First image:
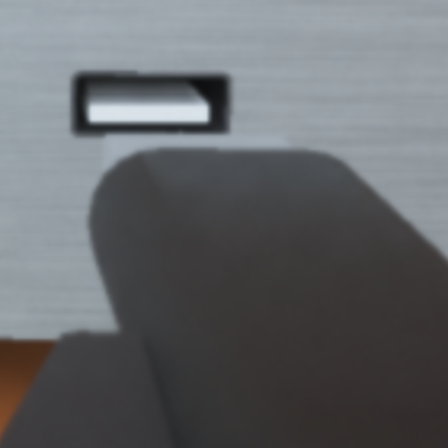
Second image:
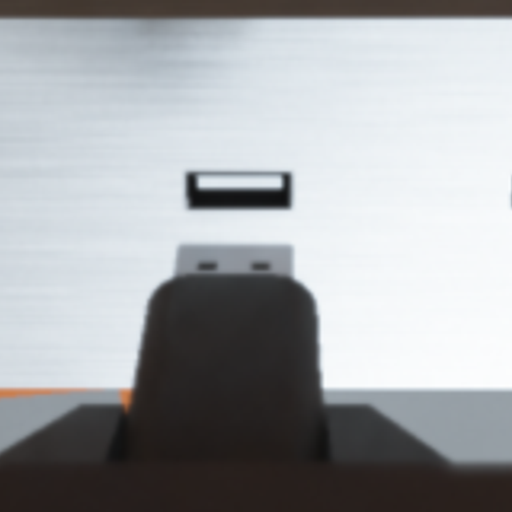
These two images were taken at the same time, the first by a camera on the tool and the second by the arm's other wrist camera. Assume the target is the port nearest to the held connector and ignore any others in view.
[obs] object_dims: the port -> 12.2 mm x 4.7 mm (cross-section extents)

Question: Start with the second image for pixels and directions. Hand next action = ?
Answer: It's lined up and straight, so slide it straight in.
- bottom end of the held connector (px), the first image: (192, 166)
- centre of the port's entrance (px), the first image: (150, 104)
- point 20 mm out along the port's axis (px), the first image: (193, 167)
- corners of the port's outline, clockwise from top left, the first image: (75, 75), (227, 76), (225, 134), (74, 132)
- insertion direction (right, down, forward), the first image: [0.01, -0.15, 0.99]
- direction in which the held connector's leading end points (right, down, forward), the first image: [0.01, -0.16, 0.99]
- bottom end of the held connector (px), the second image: (235, 263)
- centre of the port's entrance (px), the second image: (239, 191)
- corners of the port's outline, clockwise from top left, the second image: (185, 171), (292, 171), (292, 210), (186, 210)
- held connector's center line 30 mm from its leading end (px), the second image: (227, 406)
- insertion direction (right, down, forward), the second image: [0.00, -0.51, 0.86]
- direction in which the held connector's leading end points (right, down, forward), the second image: [0.00, -0.51, 0.86]
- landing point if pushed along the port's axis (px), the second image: (239, 191)
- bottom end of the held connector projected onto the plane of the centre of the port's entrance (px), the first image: (150, 104)
